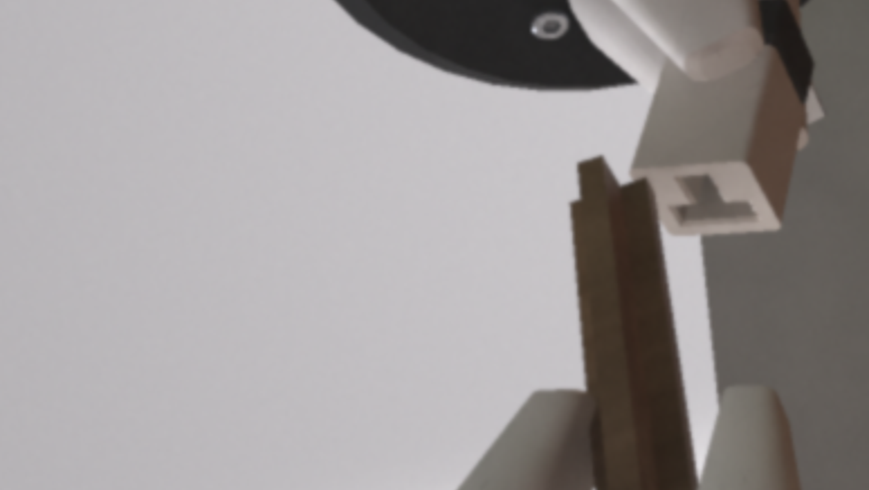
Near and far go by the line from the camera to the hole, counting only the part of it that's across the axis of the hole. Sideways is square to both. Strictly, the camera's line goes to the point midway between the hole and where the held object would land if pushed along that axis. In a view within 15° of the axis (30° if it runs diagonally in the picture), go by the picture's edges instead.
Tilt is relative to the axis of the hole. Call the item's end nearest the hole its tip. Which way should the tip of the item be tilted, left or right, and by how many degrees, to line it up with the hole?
Right, 18 degrees
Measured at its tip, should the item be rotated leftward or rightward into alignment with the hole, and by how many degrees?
Rightward, 18°
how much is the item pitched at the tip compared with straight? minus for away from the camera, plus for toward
-11°
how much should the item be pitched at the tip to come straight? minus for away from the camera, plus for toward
+11°
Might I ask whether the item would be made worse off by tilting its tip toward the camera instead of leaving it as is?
No
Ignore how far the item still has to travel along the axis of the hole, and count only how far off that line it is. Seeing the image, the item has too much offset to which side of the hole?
The left
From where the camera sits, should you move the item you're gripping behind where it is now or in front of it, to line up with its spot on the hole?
Behind
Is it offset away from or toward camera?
Toward
